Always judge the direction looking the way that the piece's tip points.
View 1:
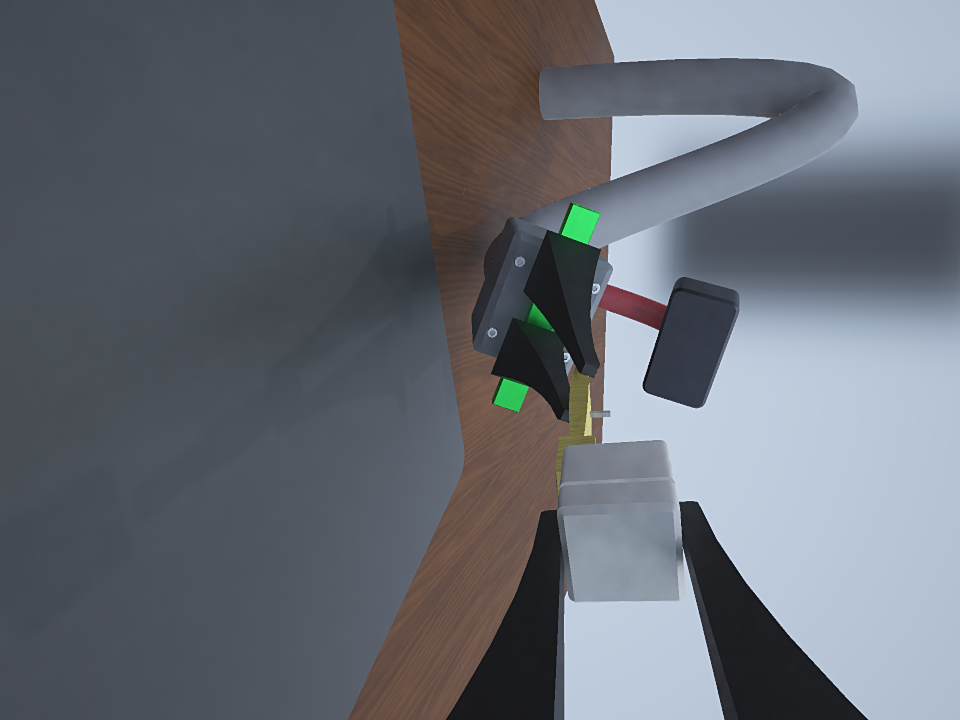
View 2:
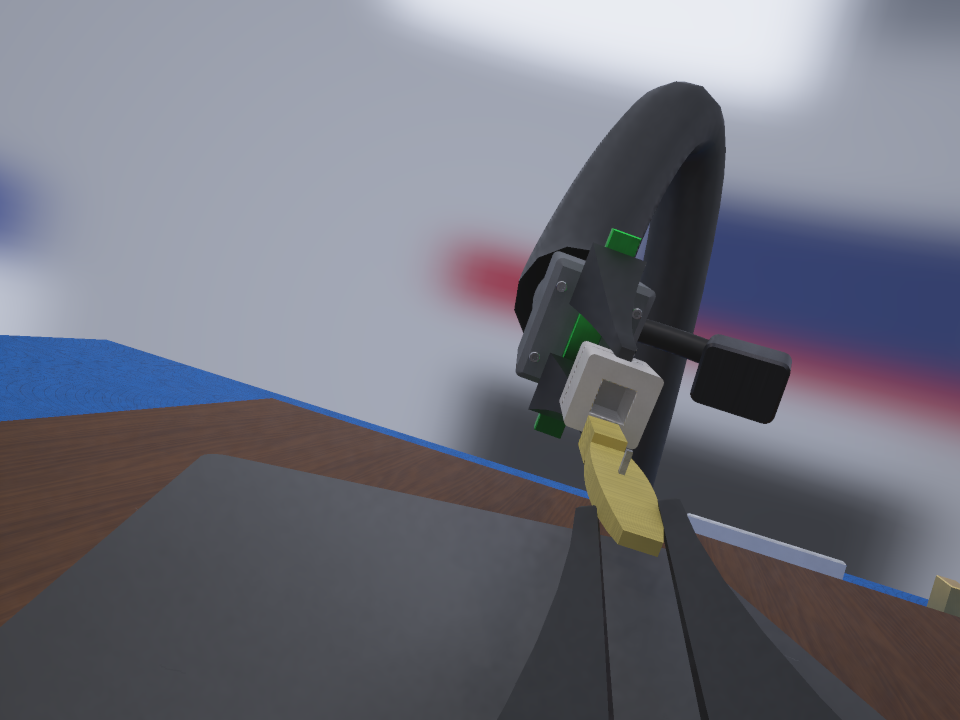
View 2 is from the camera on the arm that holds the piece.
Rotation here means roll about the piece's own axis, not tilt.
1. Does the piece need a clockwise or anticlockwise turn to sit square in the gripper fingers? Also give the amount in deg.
26.2° anticlockwise
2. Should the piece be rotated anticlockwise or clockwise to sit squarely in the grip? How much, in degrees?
26.2° anticlockwise
